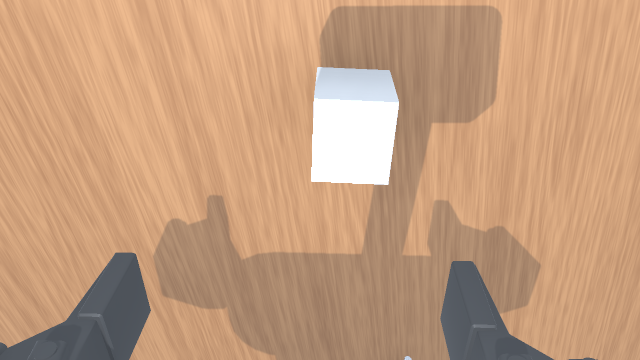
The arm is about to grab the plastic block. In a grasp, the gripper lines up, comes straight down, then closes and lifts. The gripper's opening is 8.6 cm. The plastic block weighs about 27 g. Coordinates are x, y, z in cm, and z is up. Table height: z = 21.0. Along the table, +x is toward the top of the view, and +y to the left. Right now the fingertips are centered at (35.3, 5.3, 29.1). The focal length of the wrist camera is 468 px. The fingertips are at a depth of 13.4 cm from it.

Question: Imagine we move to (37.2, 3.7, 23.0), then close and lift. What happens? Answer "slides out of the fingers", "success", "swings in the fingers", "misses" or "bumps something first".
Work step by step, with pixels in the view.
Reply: Open fingertips: (232, 131) and (462, 135)
Their height above the table: 2.0 cm
Way in: clear.
The fingers overlap it by 1.2 cm from their tips.
Width at the pads: 2.8 cm
Once gripped, the pads press on it head-on.
Weight: about 27 g
Center of mass: (351, 124), 0.2 cm horizontally from the middle of where it's gripped
The pads can hold that.
Answer: success

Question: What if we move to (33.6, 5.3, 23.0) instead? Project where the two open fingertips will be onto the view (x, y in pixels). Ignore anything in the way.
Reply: (203, 206) and (410, 211)

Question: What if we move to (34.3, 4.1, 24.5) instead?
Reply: (222, 216) and (448, 221)
